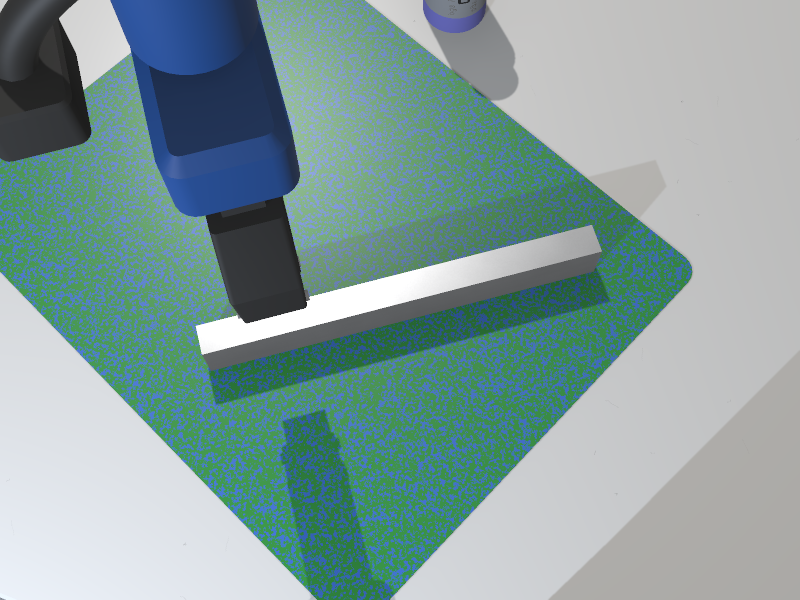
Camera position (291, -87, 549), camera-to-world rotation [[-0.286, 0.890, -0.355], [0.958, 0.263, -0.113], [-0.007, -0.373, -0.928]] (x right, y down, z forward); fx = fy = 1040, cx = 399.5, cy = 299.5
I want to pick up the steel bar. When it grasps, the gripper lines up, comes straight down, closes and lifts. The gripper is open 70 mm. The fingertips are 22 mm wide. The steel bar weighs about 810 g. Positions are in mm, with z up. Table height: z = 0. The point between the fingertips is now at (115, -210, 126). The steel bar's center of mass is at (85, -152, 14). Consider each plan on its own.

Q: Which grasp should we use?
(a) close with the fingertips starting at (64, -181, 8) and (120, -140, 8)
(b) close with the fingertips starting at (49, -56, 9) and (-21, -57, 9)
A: (a)

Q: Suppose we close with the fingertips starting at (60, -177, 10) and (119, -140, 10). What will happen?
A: It's held firmly, and lifts cleanly.

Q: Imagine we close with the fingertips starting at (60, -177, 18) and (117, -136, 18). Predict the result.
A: It's held firmly, and lifts cleanly.

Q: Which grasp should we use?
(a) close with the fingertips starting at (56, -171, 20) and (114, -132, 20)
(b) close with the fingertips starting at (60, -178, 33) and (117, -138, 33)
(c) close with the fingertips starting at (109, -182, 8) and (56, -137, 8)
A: (a)

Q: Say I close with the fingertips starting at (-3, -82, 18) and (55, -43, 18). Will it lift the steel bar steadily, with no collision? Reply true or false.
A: false

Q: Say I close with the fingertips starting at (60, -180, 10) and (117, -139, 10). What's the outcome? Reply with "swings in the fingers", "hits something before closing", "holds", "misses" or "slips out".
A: holds

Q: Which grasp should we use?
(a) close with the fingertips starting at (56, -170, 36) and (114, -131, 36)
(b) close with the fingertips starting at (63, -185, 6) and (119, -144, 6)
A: (b)
